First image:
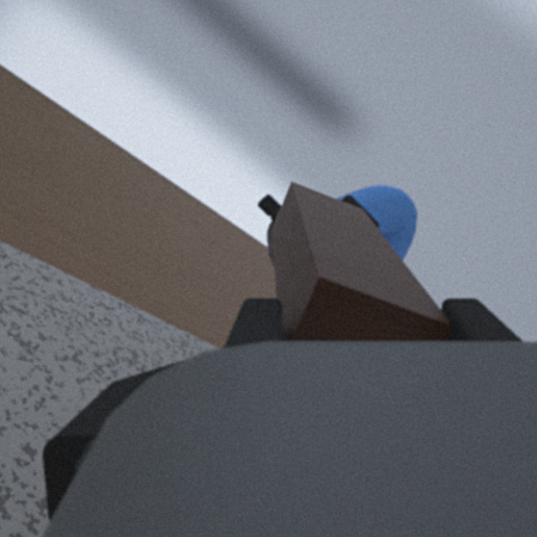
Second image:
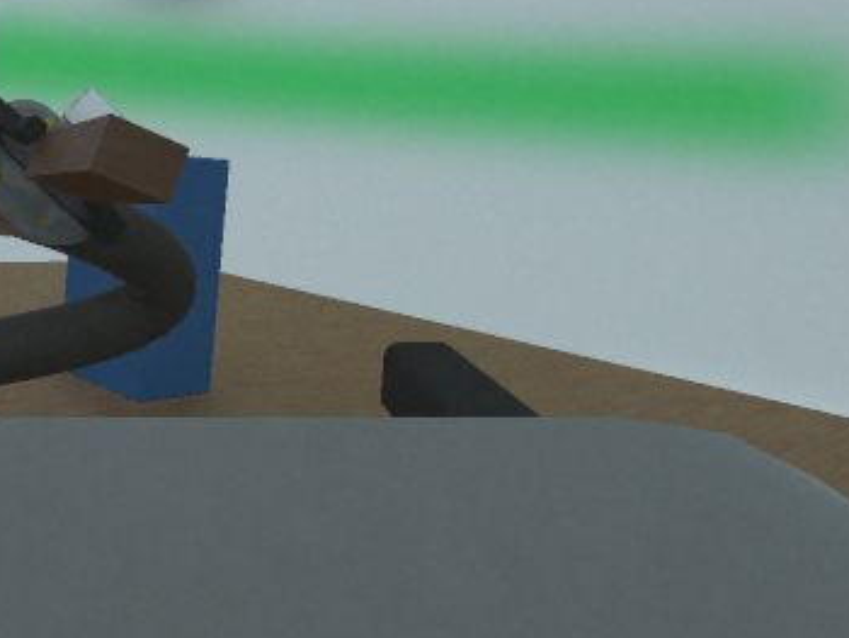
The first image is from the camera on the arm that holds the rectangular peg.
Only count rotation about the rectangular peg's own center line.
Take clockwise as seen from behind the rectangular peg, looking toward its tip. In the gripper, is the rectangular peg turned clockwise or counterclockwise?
Clockwise
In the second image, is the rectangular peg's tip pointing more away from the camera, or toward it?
Toward
